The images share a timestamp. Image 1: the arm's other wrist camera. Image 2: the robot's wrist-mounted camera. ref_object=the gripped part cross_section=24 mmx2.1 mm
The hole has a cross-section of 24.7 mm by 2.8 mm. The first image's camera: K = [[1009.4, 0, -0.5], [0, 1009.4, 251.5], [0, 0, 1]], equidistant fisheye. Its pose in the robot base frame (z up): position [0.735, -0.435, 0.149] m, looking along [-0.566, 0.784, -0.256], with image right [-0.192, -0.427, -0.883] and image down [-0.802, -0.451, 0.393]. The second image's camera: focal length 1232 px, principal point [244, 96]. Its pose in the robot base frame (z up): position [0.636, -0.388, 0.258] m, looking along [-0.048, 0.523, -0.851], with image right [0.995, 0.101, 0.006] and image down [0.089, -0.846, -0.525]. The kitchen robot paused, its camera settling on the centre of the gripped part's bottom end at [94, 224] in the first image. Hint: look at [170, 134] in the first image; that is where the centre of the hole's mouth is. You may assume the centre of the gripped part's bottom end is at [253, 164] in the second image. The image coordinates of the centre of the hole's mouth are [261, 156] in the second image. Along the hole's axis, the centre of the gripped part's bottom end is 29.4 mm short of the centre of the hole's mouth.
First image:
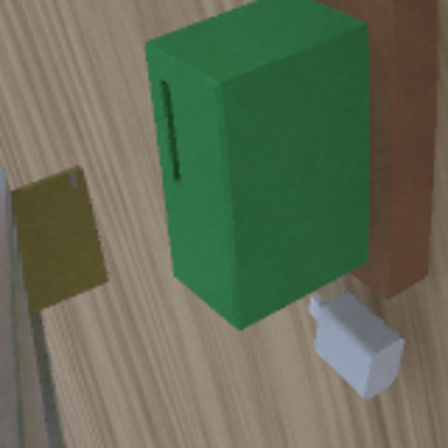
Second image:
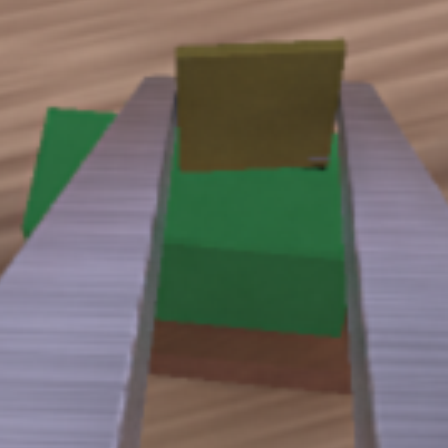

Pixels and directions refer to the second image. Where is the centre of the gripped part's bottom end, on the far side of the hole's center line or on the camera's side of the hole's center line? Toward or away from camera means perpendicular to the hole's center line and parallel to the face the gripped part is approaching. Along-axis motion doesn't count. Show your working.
The second image: leading end at [253, 164], hole at [261, 156]
The first image: leading end at [94, 224], hole at [170, 134]
Let g be the gap along the axis, d the offset away from the second image's camera, and s the offset to the right in the second image
s ≈ -1.3 mm
In the second image it looks -1.3 mm out along the axis: 0.48 g + 0.88 d = -1.3
In the first image it looks 19.8 mm out along the axis: 0.9 g + 0.39 d - 0.22 s = 19.8
Solving: g = 29.2 mm, d = -17.4 mm
So: Camera's side
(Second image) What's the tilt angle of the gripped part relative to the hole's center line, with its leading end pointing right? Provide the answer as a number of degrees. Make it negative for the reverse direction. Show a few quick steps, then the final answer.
Leading end at [253, 164]
30 mm back along its center line: [260, 55]
If it were straight, that would be at [256, 62]
The difference has a component of 3.5 px right
At about 7.08 px/mm, that's 3.5 / 7.08 = 0.5 mm
Its back end leans asin(0.5 / 30) = 1° that way, so its leading end points left
So: -1
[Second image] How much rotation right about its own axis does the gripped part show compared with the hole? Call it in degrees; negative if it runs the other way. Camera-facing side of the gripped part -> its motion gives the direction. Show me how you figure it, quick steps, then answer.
Across its leading end, its midline runs from [179, 167] to [327, 160]
Matched to the hole, that would run from [180, 156] to [327, 171]
So it's rolled about 10° right
So: 10
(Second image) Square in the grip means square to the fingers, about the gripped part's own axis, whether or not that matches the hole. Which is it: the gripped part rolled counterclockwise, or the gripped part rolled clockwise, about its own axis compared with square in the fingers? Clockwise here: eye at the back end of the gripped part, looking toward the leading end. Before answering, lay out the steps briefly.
Across its leading end, its midline runs from [179, 167] to [327, 160]
Square in the fingers, that would run from [179, 161] to [327, 167]
So it's rolled about 6° counterclockwise
So: Counterclockwise
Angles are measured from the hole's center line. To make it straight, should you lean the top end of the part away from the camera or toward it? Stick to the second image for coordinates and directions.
toward
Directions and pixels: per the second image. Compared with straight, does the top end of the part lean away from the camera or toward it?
away
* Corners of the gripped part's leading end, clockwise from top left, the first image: [78, 164], [83, 167], [109, 281], [104, 277]
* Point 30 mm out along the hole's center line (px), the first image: [47, 187]
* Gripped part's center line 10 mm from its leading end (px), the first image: [47, 243]
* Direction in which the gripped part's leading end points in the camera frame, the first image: [0.90, -0.36, 0.23]
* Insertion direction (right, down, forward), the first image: [0.88, -0.39, 0.26]
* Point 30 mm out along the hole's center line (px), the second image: [264, 70]
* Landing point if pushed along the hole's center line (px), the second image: [251, 241]
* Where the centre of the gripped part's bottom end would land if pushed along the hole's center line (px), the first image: [220, 167]
